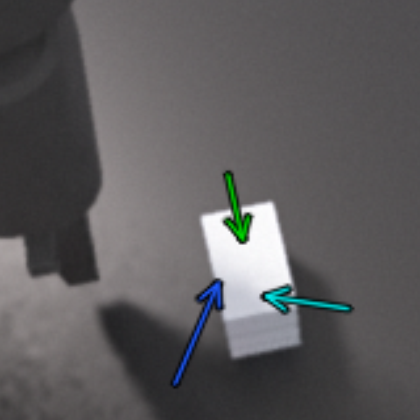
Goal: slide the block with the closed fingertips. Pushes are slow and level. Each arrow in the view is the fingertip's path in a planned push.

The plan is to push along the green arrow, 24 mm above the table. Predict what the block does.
It slides along with almost no turn.
